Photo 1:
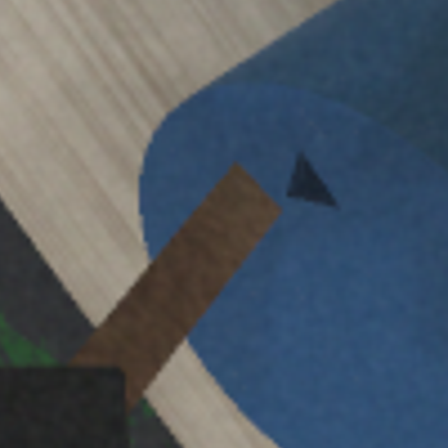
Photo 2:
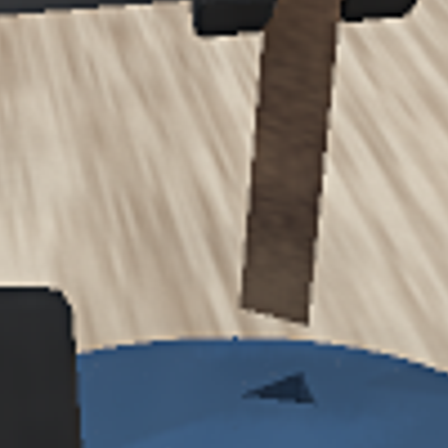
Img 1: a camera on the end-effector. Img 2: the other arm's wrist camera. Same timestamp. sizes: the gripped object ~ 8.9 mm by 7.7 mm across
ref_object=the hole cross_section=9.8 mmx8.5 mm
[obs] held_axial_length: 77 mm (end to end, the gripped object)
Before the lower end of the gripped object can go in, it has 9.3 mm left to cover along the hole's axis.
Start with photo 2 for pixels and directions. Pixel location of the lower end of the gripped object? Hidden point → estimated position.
[280, 307]
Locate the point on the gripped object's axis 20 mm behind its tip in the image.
[294, 162]
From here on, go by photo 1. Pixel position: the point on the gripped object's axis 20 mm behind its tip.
[166, 293]
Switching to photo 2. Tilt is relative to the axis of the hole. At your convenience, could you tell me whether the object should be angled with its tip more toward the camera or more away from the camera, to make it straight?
Toward
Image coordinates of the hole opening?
[285, 390]
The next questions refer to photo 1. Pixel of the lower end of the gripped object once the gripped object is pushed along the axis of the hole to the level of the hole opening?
[292, 158]
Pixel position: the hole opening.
[308, 184]
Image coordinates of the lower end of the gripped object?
[248, 192]
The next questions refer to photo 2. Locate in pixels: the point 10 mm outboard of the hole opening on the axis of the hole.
[283, 315]
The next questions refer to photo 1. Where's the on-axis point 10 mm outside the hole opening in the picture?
[261, 222]
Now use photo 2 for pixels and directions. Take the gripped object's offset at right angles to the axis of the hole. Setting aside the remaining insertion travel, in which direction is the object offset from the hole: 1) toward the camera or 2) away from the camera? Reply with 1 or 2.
2
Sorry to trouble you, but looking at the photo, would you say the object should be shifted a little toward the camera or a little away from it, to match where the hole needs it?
toward
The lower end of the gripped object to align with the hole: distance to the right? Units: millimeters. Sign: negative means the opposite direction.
+0.3
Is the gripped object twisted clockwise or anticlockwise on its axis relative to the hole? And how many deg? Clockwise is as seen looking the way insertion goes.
0 degrees
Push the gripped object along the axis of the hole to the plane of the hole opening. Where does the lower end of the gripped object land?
[283, 376]
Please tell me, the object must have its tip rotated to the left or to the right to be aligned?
To the right.
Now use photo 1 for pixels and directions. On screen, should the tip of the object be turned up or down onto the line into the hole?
down
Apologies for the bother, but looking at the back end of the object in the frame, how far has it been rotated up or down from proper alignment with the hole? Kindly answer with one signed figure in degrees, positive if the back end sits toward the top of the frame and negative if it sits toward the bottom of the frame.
-10°
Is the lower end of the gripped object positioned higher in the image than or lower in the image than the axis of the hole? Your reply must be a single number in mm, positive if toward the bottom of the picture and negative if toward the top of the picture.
-4.2
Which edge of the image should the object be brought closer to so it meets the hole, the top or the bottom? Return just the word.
bottom
